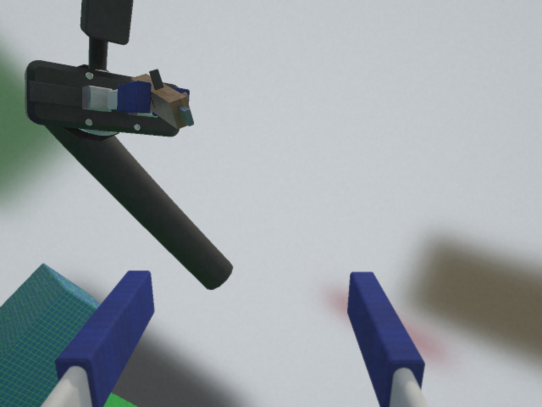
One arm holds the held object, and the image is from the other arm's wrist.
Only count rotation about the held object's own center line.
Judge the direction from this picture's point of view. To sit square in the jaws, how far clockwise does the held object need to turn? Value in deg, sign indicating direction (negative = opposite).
26
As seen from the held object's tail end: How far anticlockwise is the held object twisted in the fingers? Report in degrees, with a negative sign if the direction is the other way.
-26
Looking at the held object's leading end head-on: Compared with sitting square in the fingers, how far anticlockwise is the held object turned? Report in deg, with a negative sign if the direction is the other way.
26
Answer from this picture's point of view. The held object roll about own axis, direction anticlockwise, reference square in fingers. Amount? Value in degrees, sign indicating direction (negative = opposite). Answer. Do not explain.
26
